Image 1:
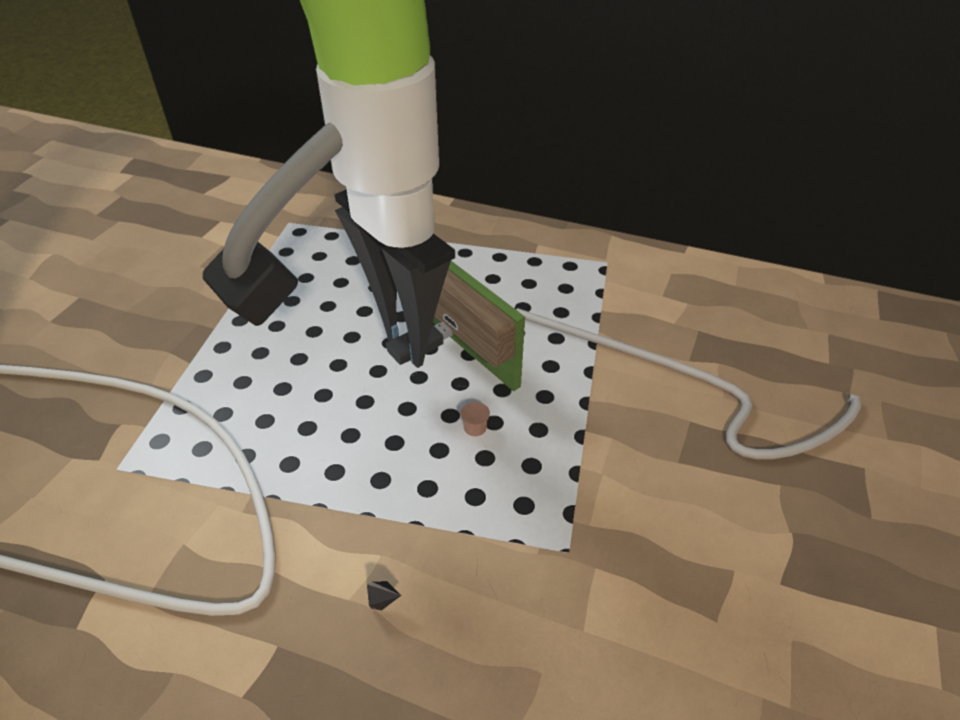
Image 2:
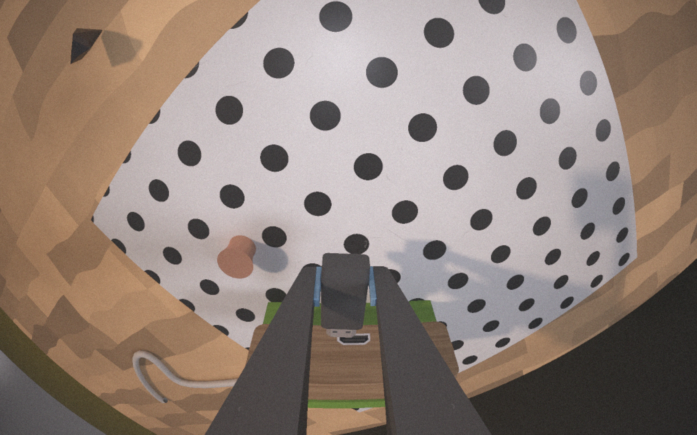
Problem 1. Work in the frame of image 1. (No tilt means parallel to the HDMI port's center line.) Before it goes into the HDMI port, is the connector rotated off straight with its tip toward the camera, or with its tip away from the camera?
It's rotated with its tip toward the camera.
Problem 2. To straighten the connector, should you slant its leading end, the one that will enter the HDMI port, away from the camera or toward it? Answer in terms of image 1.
away
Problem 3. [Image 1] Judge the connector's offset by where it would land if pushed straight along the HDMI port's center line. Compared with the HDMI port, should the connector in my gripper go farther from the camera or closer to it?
It should go farther from the camera.
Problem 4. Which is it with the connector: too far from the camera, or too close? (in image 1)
Too close to the camera, 6.1 mm.
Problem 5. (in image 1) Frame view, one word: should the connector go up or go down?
up
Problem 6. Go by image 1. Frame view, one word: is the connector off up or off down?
down
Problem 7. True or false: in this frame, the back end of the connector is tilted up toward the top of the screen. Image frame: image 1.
True
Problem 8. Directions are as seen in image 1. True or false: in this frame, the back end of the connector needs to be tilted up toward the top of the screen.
False
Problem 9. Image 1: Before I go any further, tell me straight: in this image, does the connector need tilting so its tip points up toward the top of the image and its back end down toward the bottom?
Yes
